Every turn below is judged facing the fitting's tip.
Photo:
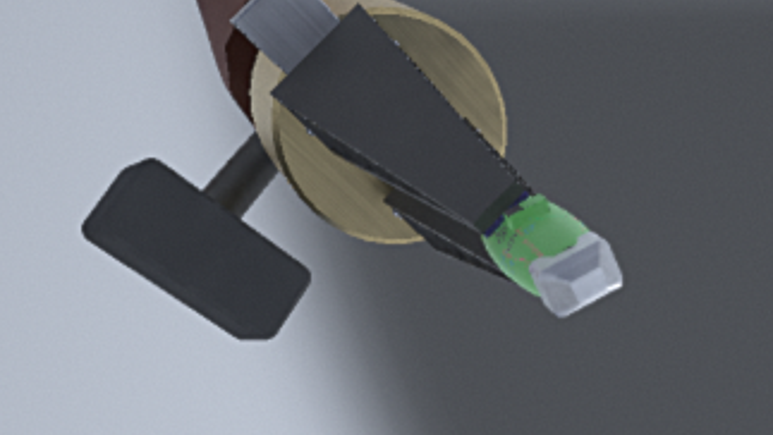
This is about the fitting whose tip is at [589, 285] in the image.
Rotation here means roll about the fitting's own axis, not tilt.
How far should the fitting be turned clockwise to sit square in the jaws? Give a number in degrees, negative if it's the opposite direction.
-18
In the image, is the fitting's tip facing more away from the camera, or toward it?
toward
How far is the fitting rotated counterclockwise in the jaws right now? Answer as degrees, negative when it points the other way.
-18
